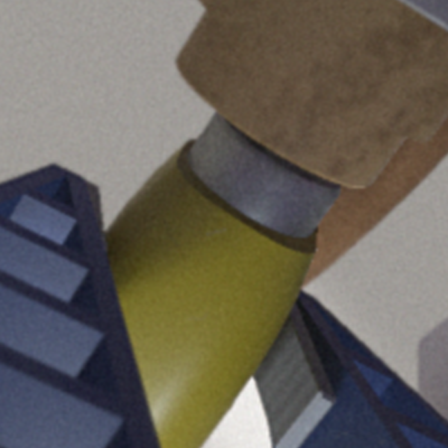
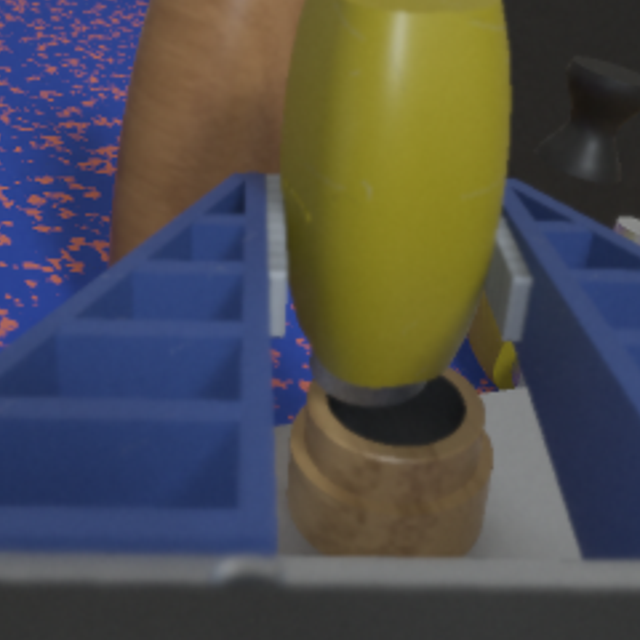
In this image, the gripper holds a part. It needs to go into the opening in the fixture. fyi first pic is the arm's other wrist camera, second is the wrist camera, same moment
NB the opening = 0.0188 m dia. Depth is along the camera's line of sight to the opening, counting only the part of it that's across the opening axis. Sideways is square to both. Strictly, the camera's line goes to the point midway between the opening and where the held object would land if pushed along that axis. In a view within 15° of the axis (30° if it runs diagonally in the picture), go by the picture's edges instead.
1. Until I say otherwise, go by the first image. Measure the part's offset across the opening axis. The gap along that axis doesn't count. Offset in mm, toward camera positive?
-4.1 mm

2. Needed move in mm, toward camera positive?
4.1 mm

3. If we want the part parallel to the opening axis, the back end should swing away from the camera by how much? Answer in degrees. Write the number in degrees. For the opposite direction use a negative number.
0
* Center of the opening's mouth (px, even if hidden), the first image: (271, 121)
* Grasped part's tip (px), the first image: (281, 147)
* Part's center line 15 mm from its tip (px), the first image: (207, 253)
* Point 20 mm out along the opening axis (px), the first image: (172, 267)
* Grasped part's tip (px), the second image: (368, 371)
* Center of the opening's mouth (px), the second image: (395, 400)
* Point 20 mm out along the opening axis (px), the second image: (409, 276)
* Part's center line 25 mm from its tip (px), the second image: (383, 212)
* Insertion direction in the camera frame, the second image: [-0.03, 0.89, 0.46]
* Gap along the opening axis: 0.0026 m
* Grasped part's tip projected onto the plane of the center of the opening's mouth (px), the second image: (367, 386)
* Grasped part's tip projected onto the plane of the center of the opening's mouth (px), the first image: (294, 127)

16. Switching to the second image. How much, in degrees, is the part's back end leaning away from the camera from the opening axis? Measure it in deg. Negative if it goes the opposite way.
0
